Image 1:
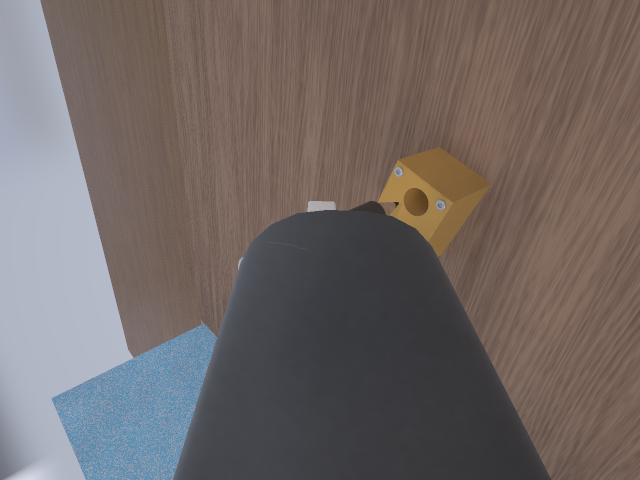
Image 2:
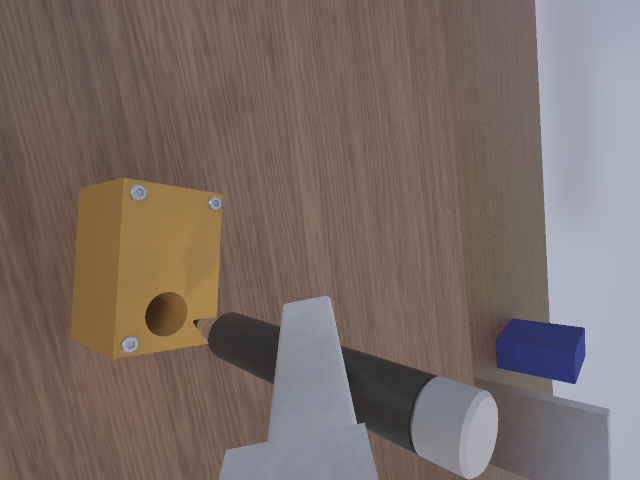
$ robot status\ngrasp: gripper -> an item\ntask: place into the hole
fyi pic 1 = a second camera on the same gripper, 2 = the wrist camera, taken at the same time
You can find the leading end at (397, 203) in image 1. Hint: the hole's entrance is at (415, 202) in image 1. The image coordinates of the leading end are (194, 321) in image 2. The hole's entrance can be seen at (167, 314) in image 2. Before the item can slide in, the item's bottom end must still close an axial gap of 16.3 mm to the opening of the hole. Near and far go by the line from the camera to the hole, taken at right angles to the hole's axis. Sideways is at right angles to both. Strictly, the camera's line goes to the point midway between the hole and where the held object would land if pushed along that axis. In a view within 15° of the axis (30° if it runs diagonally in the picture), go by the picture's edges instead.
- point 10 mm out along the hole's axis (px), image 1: (407, 206)
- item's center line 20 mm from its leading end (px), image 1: (380, 211)
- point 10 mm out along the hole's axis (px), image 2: (178, 317)
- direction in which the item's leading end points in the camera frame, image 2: [-0.71, -0.04, 0.71]
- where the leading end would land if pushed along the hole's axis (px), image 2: (175, 316)
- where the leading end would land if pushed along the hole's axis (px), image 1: (412, 197)

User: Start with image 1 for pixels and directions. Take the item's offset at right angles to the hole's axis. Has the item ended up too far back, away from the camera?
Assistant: Yes

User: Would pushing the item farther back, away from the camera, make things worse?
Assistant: Yes

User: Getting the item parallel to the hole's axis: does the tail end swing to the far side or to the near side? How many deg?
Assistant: far side, 4°

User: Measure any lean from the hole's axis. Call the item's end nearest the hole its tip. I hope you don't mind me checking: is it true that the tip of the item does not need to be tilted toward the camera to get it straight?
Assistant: No

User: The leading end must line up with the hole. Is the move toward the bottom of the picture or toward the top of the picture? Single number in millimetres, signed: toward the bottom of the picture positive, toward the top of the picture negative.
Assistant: 4

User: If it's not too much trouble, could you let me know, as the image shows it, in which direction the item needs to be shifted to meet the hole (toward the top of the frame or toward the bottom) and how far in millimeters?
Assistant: Toward the bottom of the frame, 4 mm
